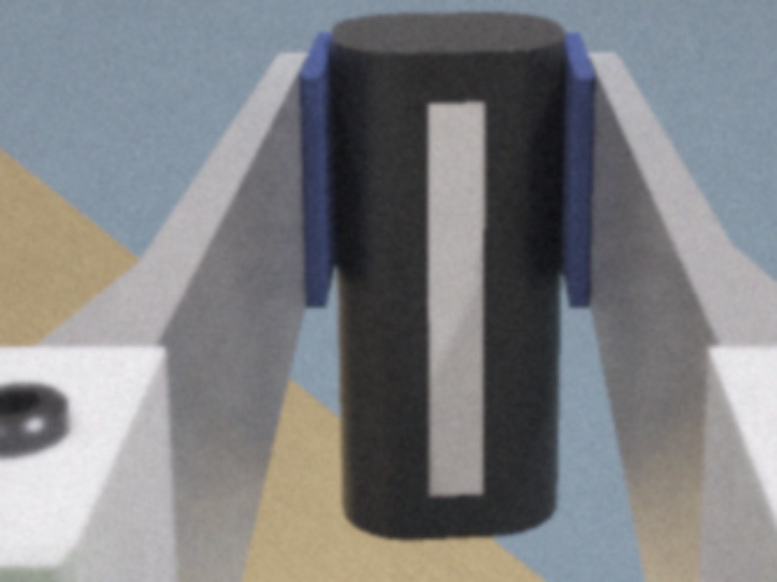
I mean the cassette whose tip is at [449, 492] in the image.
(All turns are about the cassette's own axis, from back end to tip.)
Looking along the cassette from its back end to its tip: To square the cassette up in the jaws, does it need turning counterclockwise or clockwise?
clockwise
